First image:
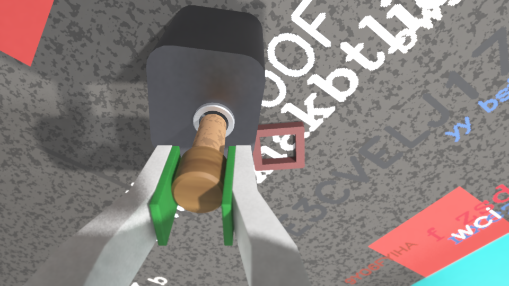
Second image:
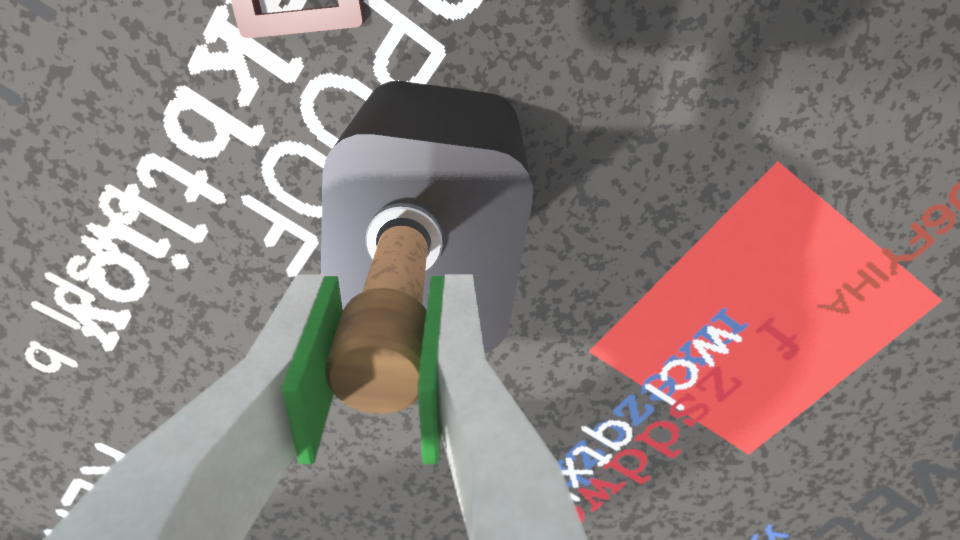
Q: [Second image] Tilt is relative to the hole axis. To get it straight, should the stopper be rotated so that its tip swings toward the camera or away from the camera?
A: Away from the camera
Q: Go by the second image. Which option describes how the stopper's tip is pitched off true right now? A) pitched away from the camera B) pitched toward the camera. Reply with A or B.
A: B
